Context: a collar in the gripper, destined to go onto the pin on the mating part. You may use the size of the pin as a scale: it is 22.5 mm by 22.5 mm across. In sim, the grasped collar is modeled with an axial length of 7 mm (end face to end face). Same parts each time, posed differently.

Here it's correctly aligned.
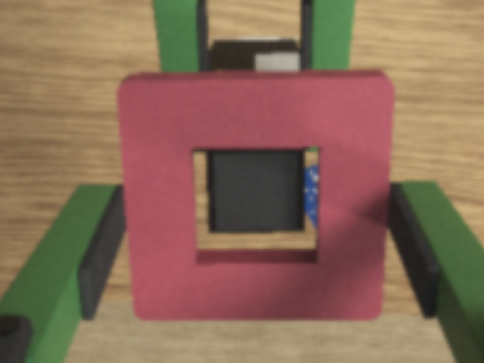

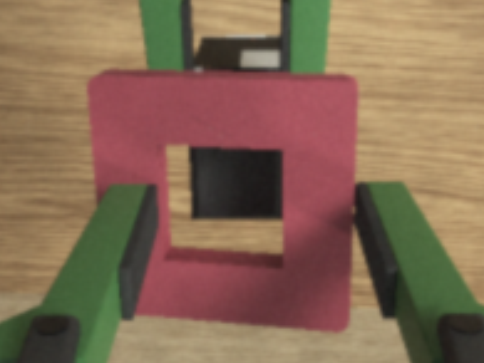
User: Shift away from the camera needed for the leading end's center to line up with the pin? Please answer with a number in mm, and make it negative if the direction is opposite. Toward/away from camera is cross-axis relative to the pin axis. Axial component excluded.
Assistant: 0.5
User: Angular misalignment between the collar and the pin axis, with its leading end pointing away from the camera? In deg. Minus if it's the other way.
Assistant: 1
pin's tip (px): (236, 180)
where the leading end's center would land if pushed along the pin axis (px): (228, 177)
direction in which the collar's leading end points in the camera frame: [0.19, -0.31, 0.93]
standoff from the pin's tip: 10.4 mm

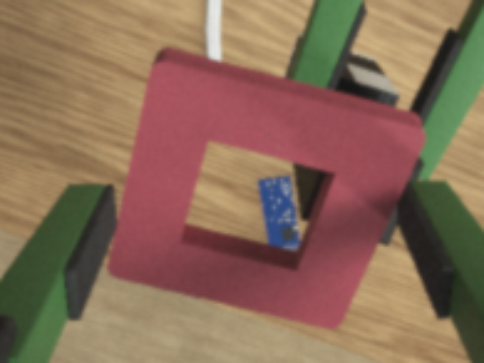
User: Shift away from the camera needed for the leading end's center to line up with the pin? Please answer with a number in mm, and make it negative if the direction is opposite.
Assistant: 9.5
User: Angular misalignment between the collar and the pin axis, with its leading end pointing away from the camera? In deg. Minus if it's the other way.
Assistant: -10
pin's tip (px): (362, 195)
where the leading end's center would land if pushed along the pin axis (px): (256, 177)
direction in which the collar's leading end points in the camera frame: [0.06, -0.51, 0.86]
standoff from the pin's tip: 7.6 mm

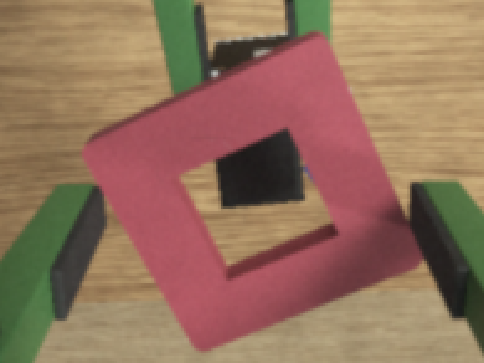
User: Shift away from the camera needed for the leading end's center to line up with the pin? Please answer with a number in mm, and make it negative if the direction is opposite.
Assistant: 4.3
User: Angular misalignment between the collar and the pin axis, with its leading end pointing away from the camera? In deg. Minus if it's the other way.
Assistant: 0
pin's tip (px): (258, 169)
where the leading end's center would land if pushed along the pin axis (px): (255, 153)
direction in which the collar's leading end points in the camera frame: [0.03, -0.35, 0.94]
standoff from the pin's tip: 26.3 mm

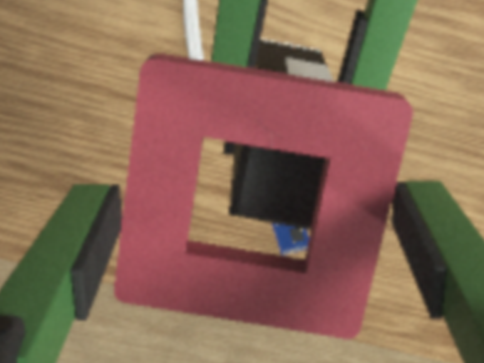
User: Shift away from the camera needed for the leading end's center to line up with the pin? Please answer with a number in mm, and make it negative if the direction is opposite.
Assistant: 1.7
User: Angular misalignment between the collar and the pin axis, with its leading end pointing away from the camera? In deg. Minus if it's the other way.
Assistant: 1
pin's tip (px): (283, 184)
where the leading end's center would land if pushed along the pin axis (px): (256, 178)
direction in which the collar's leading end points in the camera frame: [0.05, -0.31, 0.95]
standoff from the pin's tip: 9.9 mm

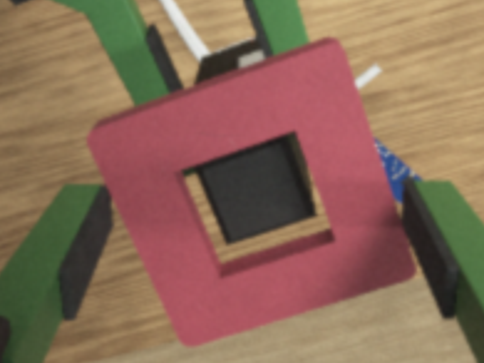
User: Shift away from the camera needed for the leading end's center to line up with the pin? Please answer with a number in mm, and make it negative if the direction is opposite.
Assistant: 0.5
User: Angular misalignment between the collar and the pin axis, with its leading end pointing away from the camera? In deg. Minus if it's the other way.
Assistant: 0
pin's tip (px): (255, 192)
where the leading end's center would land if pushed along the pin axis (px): (255, 191)
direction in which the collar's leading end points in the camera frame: [0.03, -0.35, 0.94]
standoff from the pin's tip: 1.7 mm

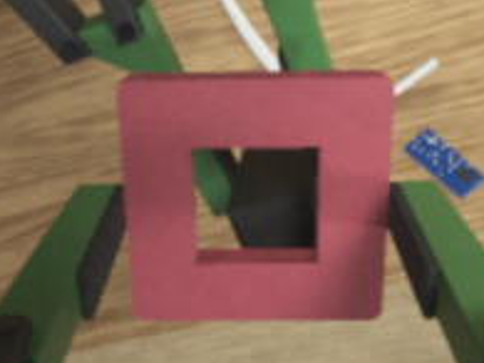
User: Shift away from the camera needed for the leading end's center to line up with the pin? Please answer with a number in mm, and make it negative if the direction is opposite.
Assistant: 16.0
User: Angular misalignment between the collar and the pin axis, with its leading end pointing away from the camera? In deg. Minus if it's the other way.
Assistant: 4
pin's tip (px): (284, 242)
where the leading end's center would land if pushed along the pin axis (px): (258, 178)
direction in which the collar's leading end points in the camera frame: [0.03, -0.35, 0.94]
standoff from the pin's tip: 8.0 mm

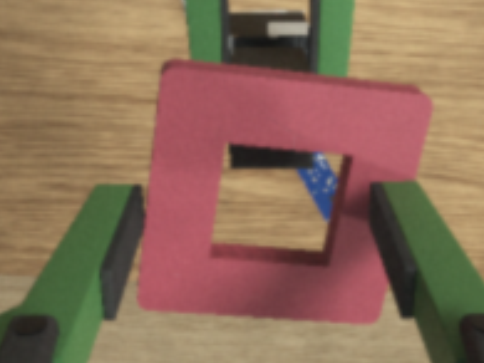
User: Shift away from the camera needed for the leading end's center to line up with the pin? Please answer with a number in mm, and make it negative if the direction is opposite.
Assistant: -5.0
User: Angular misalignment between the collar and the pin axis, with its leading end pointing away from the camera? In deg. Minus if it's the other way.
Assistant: -3
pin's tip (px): (271, 131)
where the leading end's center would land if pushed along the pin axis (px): (271, 149)
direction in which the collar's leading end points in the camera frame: [-0.09, -0.39, 0.92]
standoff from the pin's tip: 28.9 mm
